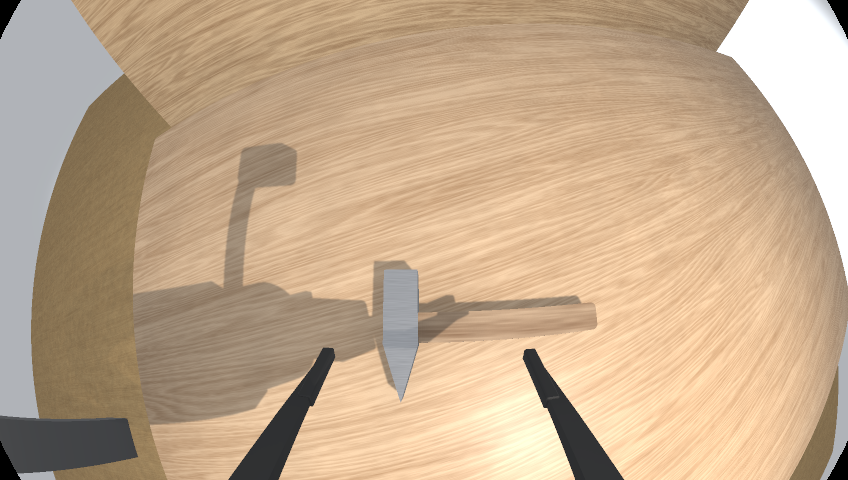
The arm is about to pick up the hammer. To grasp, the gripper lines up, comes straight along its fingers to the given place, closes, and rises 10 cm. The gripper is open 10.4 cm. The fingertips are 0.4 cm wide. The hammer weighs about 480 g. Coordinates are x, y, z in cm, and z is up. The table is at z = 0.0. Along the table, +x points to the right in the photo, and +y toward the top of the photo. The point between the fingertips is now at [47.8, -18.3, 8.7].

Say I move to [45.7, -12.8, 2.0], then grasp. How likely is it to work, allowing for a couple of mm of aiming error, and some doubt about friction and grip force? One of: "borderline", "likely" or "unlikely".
likely
